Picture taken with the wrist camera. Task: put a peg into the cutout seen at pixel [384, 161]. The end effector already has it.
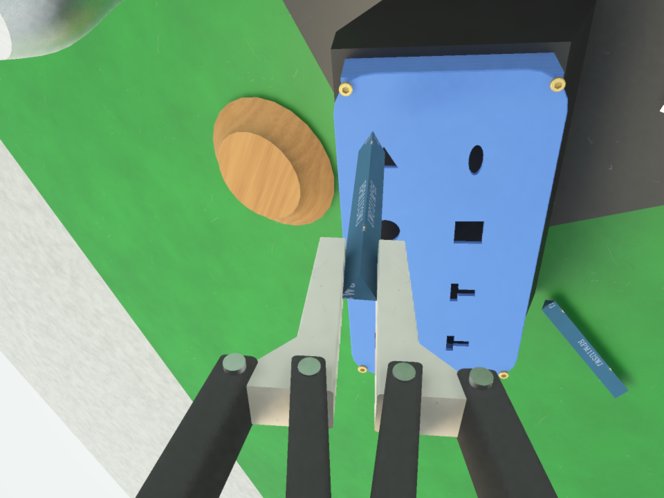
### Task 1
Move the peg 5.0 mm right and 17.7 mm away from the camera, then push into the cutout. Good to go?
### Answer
No. Swing the peg's rear end 2° away from the camera, pivoting on its tip. Twist it 4° counterclockwise, as seen from its rear end. Then make that move, and guide it straight in.
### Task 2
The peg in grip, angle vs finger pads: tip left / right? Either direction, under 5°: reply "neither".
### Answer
neither
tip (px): (372,144)
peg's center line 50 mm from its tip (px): (364,225)
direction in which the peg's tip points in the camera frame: [0.10, -0.60, 0.80]
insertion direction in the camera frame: [0.11, -0.63, 0.77]
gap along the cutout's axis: 19.2 mm
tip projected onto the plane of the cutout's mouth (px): (374,120)
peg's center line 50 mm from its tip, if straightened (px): (362,230)
